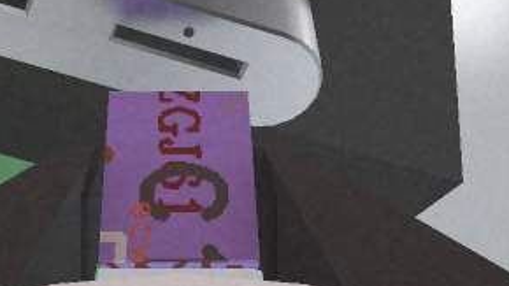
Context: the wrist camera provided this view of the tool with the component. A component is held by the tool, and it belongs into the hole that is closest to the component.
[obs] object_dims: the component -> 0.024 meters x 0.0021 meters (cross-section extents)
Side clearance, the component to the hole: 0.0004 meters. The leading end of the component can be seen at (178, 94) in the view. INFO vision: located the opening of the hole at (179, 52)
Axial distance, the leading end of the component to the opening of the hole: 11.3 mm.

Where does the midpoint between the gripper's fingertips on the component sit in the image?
(179, 189)
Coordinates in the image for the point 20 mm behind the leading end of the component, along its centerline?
(178, 195)
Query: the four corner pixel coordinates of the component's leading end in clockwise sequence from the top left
(109, 90), (247, 90), (247, 98), (109, 98)
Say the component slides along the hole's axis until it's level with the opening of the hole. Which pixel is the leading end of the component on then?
(178, 53)
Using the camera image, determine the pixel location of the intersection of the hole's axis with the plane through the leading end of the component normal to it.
(179, 93)
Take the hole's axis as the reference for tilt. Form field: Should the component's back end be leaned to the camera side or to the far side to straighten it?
The back end should be leaned 10° to the camera side.
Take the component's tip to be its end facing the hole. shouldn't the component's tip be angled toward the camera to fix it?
no
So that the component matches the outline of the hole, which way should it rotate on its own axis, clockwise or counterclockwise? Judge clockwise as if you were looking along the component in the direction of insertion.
clockwise
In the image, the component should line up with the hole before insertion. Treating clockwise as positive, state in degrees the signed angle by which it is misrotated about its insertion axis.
-20°
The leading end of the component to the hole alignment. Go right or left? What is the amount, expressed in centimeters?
0.01 cm right
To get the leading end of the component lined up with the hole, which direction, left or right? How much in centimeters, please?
0.01 cm right
